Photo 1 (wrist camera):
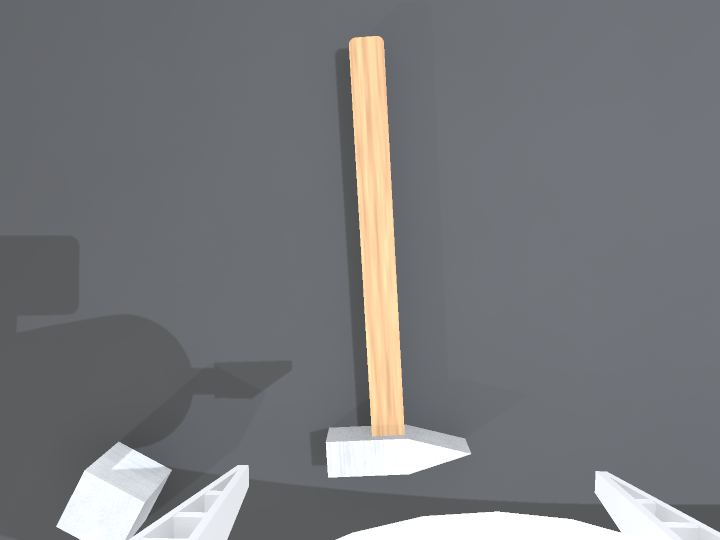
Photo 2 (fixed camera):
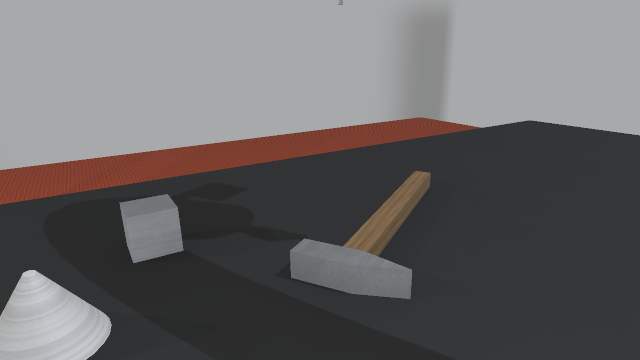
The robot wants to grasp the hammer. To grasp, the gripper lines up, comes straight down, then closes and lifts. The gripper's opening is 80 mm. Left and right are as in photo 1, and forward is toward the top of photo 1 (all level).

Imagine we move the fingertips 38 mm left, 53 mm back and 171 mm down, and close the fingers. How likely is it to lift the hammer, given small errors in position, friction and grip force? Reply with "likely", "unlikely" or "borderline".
unlikely

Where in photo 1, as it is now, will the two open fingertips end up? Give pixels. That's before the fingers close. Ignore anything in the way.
[259, 418] and [398, 420]

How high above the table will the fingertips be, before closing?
5 mm
